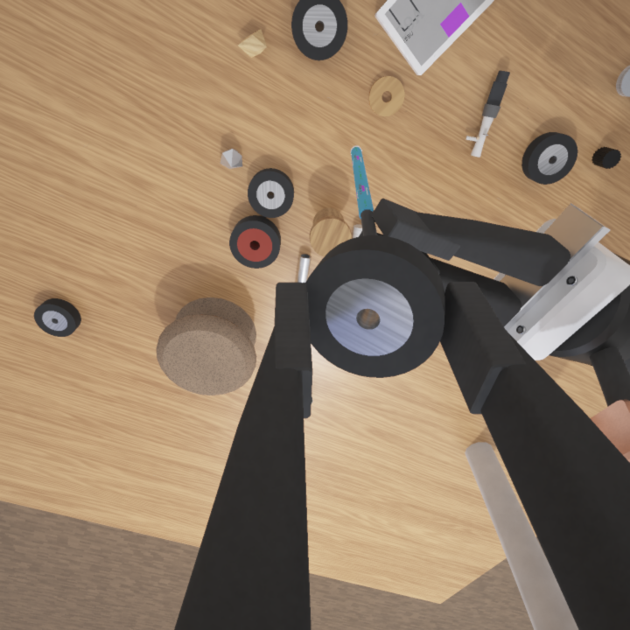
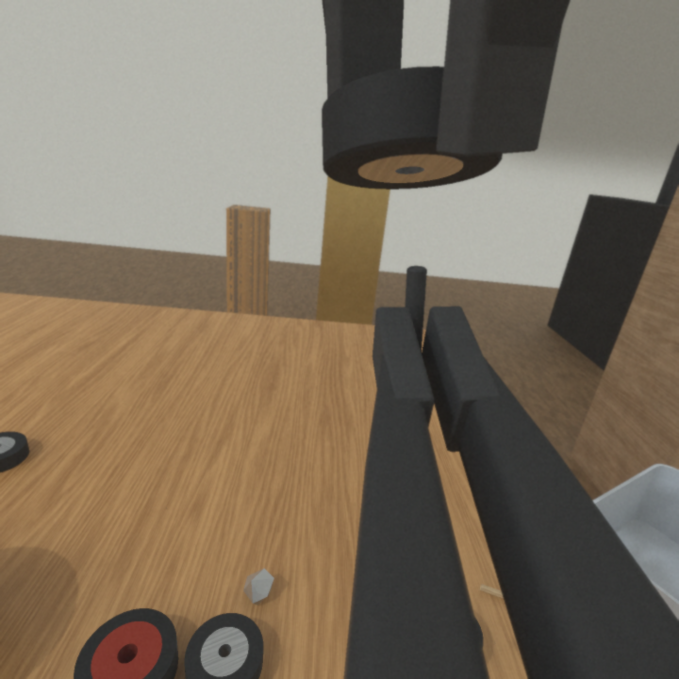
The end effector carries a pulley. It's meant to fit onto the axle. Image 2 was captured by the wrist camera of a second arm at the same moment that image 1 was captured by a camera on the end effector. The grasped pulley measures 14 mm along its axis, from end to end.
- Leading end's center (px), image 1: (375, 298)
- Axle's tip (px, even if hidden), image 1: (373, 253)
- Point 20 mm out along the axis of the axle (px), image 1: (378, 281)
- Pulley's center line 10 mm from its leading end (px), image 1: (370, 312)
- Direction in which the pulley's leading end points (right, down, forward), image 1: [0.28, -0.48, 0.83]
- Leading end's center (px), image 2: (409, 170)
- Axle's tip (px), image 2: (417, 267)
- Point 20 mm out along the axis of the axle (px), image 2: (421, 192)
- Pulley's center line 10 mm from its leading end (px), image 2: (409, 128)
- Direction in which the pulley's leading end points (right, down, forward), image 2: [0.02, 0.99, 0.14]
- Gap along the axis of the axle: 25.3 mm
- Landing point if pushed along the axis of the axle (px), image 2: (405, 268)
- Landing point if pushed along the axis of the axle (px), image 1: (369, 260)
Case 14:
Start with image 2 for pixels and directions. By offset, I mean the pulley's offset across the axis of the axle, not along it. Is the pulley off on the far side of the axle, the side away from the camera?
No
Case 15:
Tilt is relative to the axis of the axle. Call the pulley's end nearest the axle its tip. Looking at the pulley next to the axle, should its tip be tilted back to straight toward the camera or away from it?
Its tip should be tilted back away from the camera.
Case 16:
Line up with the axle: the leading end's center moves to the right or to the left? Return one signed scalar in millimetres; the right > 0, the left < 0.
3.3
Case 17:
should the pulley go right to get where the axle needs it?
yes
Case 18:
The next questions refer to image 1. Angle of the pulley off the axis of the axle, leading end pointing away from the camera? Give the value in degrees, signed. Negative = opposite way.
11
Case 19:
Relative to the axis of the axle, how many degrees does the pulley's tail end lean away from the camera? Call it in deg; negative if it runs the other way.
-11
